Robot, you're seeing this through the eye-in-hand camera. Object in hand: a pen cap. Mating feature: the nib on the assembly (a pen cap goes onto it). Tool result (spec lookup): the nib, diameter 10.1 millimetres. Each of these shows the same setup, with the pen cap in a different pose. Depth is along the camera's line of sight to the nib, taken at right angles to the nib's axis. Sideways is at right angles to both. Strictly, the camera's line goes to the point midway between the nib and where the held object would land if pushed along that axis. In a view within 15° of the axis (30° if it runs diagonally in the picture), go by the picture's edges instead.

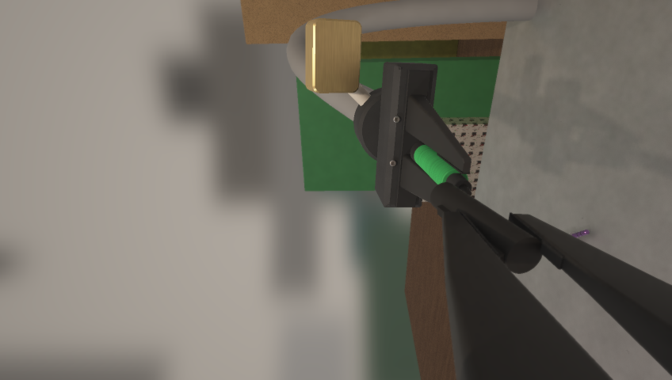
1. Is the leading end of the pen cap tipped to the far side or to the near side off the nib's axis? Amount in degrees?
near side, 6°

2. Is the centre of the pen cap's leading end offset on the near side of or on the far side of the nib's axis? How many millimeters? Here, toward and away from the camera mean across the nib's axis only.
near side, 9.5 mm

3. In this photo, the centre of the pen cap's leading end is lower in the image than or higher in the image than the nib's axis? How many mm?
lower, 8.9 mm

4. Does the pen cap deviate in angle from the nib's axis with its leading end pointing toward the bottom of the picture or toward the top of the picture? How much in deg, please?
down, 6°
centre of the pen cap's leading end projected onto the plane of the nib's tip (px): (442, 194)

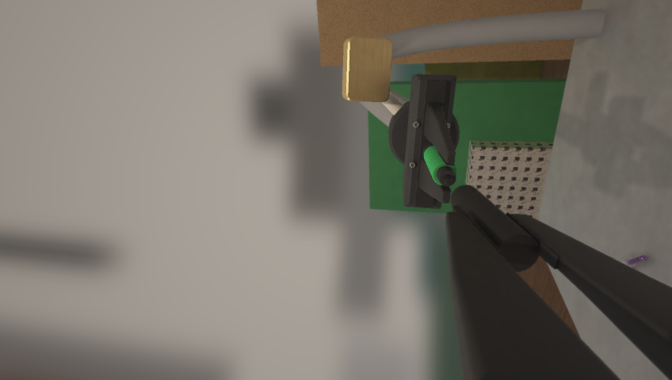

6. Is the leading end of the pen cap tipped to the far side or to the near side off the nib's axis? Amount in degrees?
near side, 4°

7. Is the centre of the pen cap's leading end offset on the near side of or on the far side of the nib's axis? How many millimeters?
far side, 2.5 mm

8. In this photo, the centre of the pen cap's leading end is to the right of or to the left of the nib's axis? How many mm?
right, 2.2 mm

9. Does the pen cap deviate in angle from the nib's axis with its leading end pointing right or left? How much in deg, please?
left, 5°
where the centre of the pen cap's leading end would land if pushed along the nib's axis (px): (455, 184)

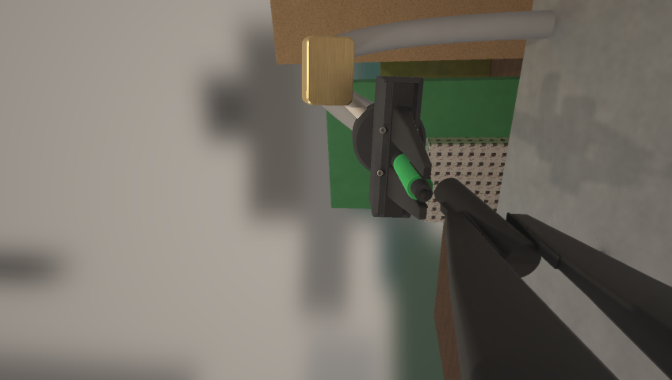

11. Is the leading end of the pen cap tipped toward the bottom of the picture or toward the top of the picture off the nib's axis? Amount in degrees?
up, 7°

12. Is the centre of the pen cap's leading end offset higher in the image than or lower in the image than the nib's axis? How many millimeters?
higher, 5.4 mm

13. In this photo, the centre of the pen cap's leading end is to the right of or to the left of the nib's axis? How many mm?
right, 8.4 mm

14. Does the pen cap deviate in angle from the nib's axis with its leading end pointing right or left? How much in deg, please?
left, 11°
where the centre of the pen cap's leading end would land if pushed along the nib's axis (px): (445, 187)

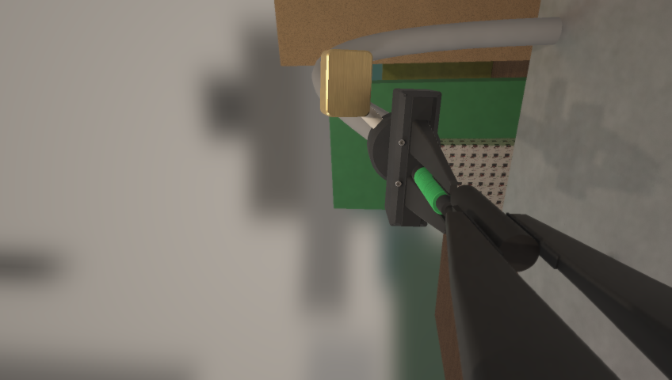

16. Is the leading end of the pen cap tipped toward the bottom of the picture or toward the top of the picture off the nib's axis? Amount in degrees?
0°

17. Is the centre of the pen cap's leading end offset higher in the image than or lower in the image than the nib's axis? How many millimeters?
higher, 12.3 mm

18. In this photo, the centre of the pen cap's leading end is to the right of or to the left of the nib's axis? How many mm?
right, 1.2 mm

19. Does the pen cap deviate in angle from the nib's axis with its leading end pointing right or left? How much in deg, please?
0°
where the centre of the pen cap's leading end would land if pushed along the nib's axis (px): (458, 191)

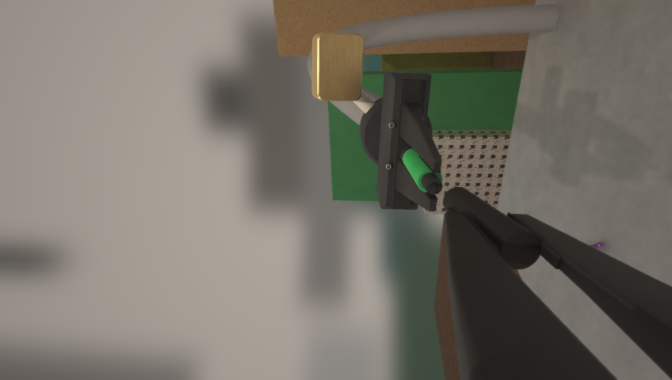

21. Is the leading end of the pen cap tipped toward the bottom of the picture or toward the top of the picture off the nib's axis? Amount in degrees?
down, 3°

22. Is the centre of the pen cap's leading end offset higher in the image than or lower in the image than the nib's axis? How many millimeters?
higher, 0.8 mm

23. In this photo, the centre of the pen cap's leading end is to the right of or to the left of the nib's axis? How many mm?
right, 5.3 mm

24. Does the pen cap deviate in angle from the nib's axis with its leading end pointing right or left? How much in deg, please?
left, 5°
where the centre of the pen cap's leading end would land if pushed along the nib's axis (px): (447, 189)
